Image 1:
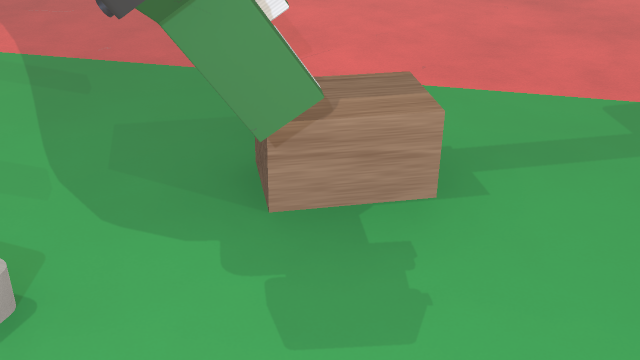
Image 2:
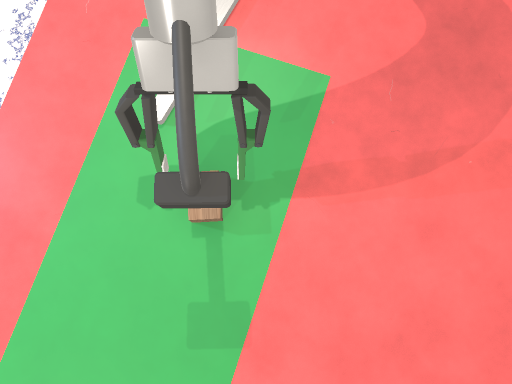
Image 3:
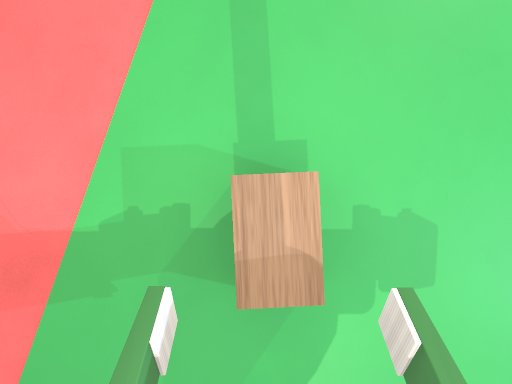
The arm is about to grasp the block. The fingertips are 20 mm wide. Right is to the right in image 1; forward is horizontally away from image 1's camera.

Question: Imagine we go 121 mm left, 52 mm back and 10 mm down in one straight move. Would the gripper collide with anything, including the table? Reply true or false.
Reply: false
